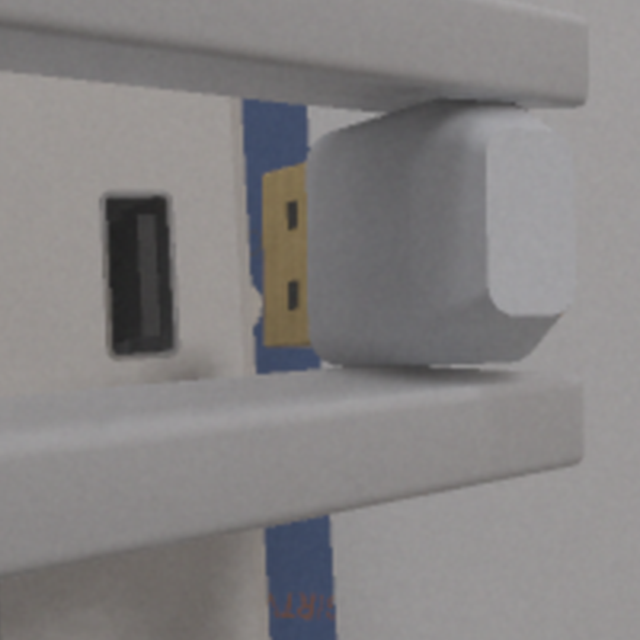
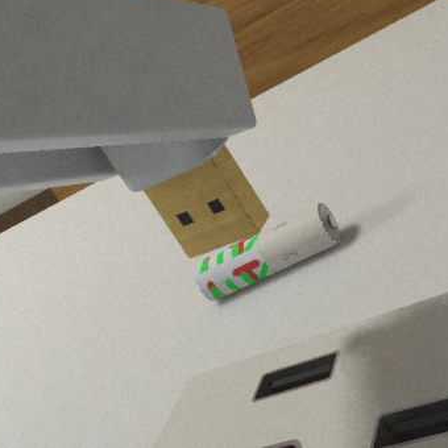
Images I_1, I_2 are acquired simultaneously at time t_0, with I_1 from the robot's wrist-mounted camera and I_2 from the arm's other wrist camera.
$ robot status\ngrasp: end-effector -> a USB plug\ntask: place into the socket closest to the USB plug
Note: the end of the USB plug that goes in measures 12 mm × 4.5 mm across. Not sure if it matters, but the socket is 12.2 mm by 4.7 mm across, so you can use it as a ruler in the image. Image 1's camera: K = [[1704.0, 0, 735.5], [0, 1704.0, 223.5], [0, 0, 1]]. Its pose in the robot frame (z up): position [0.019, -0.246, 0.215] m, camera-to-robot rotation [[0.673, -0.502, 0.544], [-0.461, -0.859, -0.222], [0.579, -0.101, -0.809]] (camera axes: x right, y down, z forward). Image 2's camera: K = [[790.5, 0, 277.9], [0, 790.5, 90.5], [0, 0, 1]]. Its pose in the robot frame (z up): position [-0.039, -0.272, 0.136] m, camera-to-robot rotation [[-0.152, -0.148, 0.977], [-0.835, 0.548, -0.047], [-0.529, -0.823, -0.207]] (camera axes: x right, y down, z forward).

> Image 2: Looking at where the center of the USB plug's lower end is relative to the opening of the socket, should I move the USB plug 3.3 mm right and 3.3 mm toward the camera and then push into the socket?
Not yet. That move goes the wrong way. Roll the USB plug 2 degrees counterclockwise, as seen from its back end. Shift the USB plug 3.3 mm left and 3.3 mm toward the camera. Then push it straight in.
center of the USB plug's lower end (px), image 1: (293, 260)
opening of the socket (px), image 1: (140, 274)
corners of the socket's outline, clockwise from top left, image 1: (105, 196), (167, 195), (174, 351), (112, 355)
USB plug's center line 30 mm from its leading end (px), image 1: (496, 227)
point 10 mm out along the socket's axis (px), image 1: (180, 264)
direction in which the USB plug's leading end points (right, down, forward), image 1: [-0.58, 0.08, 0.81]
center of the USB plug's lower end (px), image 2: (229, 237)
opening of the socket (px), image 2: (295, 376)
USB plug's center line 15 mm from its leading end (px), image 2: (169, 145)
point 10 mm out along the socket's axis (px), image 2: (255, 319)
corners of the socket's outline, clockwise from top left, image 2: (264, 375), (337, 352), (329, 378), (253, 400)
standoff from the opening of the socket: 20.1 mm
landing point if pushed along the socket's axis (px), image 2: (308, 351)
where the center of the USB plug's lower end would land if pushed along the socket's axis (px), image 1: (200, 281)
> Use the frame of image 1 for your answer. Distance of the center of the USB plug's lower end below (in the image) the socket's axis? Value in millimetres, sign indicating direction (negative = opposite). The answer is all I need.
+1.6
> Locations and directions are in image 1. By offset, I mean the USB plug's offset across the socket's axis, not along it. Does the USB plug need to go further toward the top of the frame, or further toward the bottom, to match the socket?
Further toward the top
